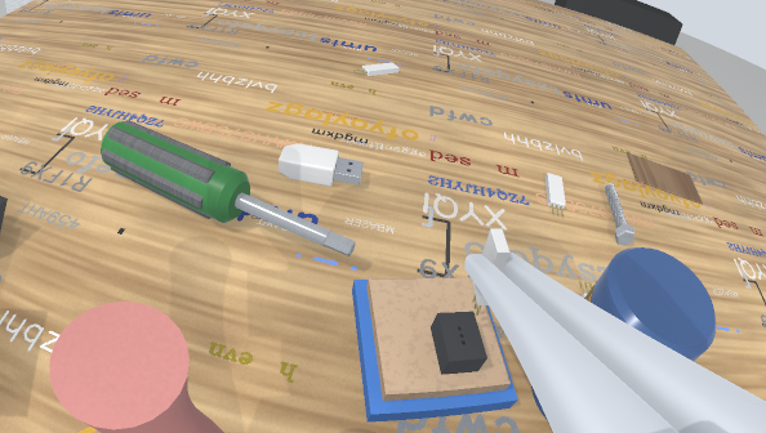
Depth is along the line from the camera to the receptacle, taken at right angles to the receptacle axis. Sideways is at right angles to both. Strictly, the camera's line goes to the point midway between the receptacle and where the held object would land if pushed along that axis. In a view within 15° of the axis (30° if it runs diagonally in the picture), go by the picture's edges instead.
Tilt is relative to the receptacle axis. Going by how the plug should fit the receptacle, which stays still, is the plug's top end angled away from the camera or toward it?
The top end is angled 5 degrees toward the camera.
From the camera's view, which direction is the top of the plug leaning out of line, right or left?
Left
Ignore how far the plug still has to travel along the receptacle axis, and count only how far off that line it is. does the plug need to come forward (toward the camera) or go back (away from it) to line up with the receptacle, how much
forward, 11.8 mm
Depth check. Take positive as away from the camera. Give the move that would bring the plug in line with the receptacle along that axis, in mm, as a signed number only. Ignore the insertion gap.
-11.8
